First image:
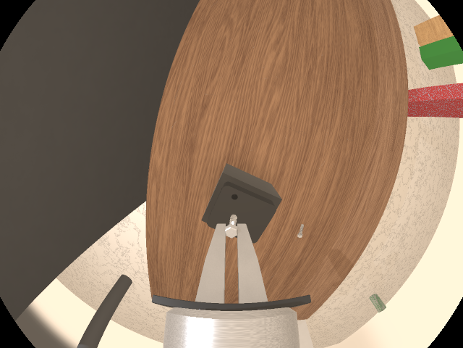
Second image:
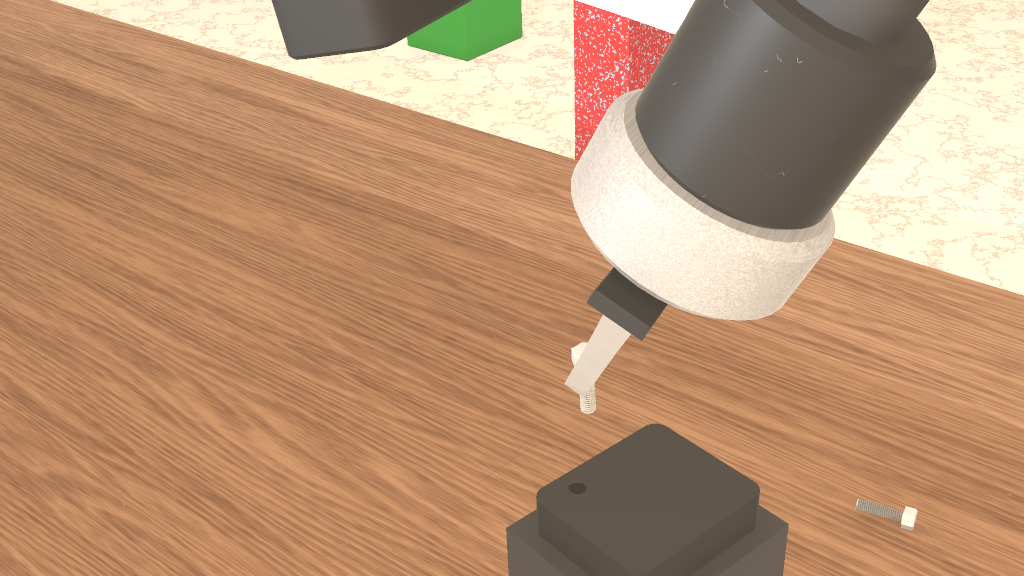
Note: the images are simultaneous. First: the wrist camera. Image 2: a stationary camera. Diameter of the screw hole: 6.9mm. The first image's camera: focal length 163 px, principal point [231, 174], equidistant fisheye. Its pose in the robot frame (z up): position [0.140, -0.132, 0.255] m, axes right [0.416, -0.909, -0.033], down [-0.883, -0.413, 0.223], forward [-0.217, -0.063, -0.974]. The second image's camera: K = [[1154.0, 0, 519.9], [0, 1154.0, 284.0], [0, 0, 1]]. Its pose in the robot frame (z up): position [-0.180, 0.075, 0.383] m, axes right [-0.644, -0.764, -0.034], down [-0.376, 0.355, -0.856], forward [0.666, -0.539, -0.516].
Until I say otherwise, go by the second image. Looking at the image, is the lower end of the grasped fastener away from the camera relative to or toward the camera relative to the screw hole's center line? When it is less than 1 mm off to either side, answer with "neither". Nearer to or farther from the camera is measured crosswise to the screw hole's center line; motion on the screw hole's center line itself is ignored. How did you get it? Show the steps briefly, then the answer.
The second image: leading end at [588, 408], screw hole at [577, 487]
The first image: leading end at [233, 217], screw hole at [234, 197]
Let g be the gap along the axis, d the offset away from the second image's camera, and s the offset to the right in the second image
s ≈ 4.4 mm
In the second image it looks 28.9 mm out along the axis: 0.75 g + 0.66 d = 28.9
In the first image it looks 0.0 mm across the axis (right is positive): 0.91 d + 0.42 s = 0.0
Solving: g = 40.3 mm, d = -2.0 mm
Answer: Toward

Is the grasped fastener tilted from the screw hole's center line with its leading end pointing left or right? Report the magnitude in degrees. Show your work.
Leading end at [588, 408]
10 mm back along its center line: [587, 387]
If it were straight, that would be at [588, 387]
The difference has a component of 0.9 px left
At about 2.72 px/mm, that's 0.9 / 2.72 = 0.3 mm
Its back end leans asin(0.3 / 10) = 2° that way, so its leading end points right
Answer: 2° right
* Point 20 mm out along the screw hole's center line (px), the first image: [234, 203]
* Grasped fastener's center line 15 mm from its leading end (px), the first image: [232, 225]
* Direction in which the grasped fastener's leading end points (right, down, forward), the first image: [0.09, -0.21, 0.97]
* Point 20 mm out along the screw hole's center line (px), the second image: [577, 447]
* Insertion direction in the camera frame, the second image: [0.03, 0.86, 0.52]
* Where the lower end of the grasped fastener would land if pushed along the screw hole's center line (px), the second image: [588, 490]
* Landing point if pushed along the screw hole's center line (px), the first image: [234, 200]
